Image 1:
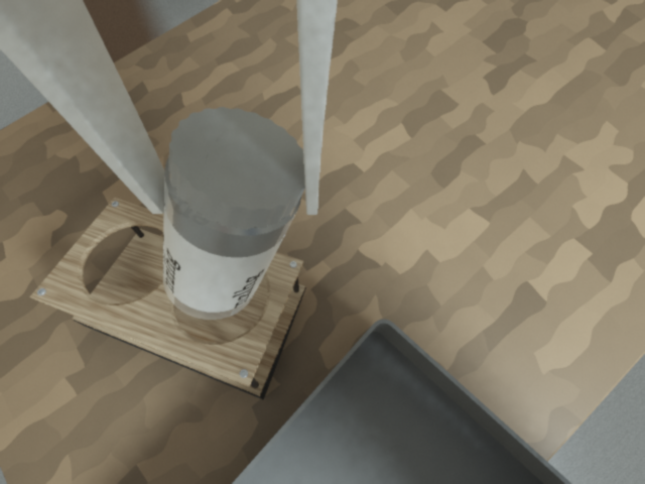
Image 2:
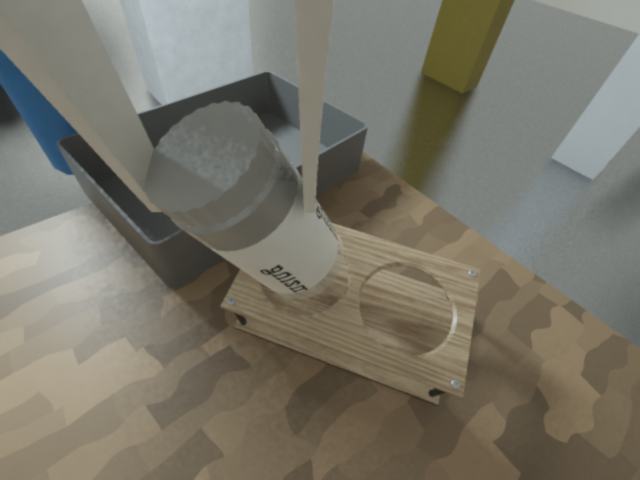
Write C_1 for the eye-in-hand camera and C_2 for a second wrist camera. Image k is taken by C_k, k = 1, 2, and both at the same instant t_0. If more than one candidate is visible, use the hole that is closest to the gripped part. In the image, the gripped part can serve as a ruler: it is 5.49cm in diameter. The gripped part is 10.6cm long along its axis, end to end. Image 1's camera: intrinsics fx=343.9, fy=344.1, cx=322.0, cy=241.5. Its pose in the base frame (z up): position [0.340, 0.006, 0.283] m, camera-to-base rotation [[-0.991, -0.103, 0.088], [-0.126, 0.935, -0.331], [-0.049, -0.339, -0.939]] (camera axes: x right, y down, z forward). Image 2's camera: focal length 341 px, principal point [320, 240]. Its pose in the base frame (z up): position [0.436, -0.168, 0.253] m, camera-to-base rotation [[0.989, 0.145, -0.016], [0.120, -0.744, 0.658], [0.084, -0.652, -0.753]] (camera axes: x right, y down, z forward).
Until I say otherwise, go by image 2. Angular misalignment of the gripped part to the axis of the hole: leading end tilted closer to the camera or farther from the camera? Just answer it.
Farther

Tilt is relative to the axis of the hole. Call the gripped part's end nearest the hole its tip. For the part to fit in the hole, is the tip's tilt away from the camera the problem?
Yes

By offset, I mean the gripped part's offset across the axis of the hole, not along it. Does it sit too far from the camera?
No.

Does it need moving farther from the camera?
Yes.

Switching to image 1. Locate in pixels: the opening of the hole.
[220, 294]

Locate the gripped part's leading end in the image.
[212, 278]

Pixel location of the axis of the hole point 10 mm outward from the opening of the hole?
[216, 288]

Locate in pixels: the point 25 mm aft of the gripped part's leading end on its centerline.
[217, 258]

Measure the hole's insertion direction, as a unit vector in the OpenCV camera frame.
[-0.02, 0.51, 0.86]

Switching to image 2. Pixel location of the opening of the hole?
[304, 271]

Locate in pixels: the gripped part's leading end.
[303, 258]

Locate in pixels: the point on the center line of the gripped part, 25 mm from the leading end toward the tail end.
[287, 242]

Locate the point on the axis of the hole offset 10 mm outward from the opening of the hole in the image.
[303, 265]

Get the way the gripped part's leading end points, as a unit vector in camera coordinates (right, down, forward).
[0.33, 0.43, 0.84]

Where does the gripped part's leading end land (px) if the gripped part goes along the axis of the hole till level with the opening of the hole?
[304, 273]

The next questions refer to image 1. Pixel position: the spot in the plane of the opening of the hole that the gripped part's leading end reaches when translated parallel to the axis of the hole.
[220, 292]
